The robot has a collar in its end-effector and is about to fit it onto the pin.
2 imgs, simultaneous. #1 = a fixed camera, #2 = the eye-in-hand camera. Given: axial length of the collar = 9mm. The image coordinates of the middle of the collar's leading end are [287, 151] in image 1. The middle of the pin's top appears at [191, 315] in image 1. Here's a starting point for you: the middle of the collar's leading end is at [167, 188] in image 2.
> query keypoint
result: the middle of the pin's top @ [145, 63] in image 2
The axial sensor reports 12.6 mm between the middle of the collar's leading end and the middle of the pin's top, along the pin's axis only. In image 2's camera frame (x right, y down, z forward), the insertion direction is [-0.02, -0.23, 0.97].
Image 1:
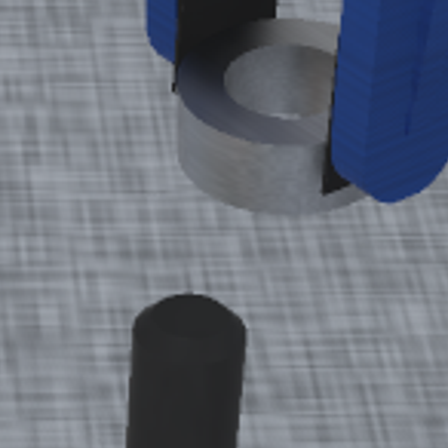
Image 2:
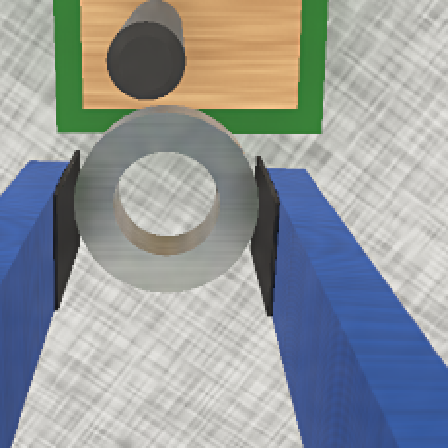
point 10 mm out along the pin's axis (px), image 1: [197, 234]
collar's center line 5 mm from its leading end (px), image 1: [288, 111]
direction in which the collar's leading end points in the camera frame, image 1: [0.00, 0.72, 0.69]
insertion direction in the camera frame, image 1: [-0.06, 0.76, 0.64]
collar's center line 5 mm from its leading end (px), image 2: [167, 197]
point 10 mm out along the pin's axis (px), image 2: [142, 74]
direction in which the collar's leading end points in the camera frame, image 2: [-0.01, -0.14, 0.99]
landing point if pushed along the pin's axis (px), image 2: [168, 162]
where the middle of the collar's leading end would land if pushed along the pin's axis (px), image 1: [277, 252]
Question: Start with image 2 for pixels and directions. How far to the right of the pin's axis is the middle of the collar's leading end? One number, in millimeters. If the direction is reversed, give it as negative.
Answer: 3.3
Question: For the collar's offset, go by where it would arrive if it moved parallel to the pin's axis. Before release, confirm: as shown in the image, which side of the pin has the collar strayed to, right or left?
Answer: Right
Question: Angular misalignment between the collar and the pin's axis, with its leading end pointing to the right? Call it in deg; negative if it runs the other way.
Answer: 0.2
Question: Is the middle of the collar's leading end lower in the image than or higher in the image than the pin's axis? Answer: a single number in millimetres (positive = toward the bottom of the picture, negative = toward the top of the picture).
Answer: 15.4
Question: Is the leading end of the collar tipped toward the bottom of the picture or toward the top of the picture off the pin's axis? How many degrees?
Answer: 5.2 deg down
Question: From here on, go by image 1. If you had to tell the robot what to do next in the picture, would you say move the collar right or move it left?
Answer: I'd say move it left.
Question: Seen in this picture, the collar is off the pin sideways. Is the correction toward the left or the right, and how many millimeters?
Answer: Toward the left, 8.5 mm
